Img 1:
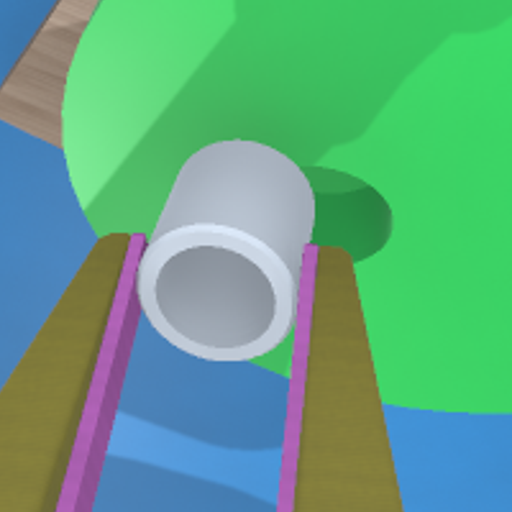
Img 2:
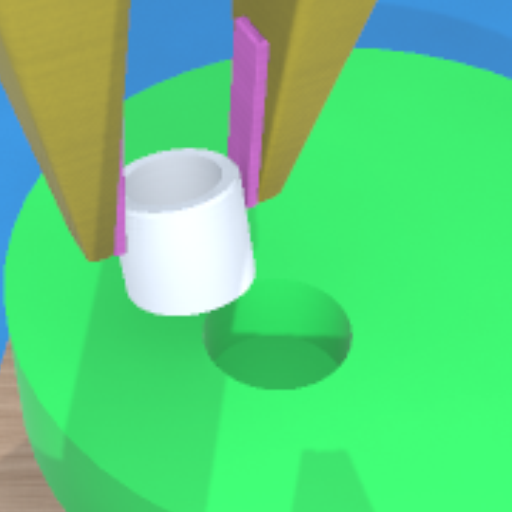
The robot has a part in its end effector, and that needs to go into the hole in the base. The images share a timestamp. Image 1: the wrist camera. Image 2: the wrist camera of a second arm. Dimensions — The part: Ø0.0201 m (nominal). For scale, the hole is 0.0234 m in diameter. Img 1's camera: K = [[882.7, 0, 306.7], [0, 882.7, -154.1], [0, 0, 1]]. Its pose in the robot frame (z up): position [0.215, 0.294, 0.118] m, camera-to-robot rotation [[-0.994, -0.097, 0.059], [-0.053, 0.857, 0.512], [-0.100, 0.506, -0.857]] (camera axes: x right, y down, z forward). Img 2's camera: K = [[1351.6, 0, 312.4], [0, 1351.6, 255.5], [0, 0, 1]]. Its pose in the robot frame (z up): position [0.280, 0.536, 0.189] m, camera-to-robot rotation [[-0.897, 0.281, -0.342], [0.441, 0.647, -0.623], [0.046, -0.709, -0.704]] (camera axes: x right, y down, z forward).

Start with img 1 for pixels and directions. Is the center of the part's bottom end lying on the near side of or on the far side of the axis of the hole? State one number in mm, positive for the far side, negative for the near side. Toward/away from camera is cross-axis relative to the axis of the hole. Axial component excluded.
-9.8
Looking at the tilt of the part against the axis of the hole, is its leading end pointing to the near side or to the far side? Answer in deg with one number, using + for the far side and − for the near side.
14.5
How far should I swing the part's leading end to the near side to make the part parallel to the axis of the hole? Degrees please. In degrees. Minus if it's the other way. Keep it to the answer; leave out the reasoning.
14.5
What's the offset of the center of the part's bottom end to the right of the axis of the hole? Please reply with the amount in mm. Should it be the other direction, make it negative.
-10.7
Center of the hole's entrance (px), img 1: [315, 218]
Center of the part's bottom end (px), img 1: [244, 202]
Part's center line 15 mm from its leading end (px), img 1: [219, 282]
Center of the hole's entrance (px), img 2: [277, 332]
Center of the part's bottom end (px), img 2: [191, 277]
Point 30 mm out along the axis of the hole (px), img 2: [283, 189]
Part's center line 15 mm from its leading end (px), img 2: [175, 194]
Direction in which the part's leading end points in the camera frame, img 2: [0.11, 0.84, 0.54]
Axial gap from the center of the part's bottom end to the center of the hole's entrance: 6.6 mm
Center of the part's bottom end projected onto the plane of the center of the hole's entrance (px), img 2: [191, 306]
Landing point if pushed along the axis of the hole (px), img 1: [251, 164]
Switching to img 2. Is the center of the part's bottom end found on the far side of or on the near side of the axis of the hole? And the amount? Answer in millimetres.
Far side, 5.3 mm
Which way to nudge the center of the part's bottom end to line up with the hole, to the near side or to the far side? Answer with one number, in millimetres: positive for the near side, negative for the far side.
5.3
